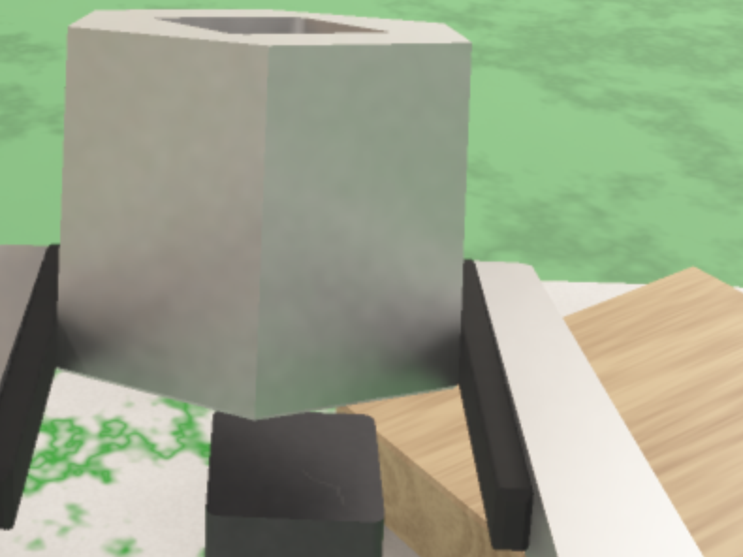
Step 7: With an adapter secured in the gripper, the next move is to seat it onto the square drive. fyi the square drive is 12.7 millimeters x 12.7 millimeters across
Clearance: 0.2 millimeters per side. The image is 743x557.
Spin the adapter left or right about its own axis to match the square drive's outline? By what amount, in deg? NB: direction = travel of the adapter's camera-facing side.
Left, 30°
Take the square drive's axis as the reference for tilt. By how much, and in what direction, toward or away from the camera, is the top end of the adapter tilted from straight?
15° away from the camera
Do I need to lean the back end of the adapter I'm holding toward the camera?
Yes.
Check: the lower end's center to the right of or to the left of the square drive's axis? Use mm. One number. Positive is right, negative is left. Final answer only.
-3.0
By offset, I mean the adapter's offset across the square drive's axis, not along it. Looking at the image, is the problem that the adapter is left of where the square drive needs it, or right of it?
It's left of it.
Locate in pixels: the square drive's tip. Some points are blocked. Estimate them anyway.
x=294, y=462
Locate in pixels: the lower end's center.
x=257, y=345
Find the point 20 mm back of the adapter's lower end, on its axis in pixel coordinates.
x=267, y=70
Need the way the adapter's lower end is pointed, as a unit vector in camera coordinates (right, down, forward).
[-0.04, 1.00, 0.02]
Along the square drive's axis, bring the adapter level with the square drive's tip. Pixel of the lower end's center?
x=253, y=460
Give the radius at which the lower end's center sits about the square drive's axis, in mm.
3.0 mm
